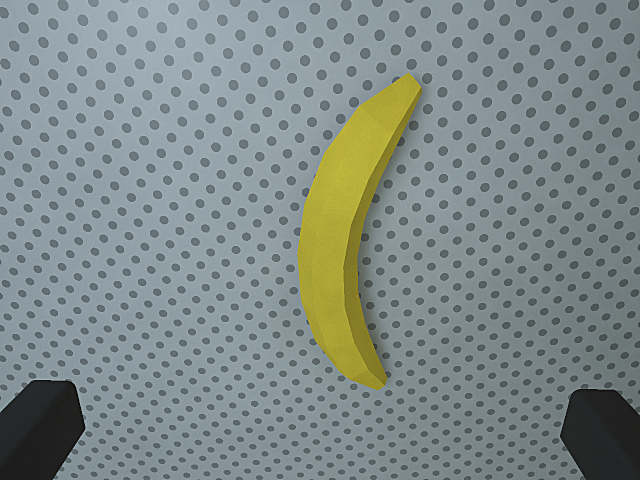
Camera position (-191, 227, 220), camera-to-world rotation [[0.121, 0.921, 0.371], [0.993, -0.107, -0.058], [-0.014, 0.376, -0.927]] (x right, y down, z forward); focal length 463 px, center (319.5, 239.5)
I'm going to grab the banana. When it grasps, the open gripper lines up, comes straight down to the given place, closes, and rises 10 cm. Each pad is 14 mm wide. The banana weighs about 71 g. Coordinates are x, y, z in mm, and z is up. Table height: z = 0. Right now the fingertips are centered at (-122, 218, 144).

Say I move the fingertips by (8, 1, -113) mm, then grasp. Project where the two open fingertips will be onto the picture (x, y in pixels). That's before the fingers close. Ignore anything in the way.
(215, 239) and (444, 242)

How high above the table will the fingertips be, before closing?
31 mm

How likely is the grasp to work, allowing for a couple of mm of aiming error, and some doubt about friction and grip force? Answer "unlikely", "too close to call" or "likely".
unlikely
